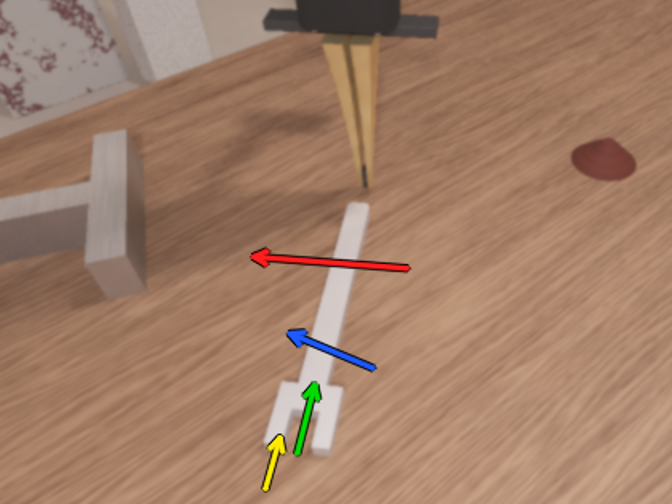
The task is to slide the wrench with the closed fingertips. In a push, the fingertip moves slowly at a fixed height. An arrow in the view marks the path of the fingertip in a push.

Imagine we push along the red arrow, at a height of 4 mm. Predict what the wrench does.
It slides, and turns counterclockwise by about 40° (seen from above).
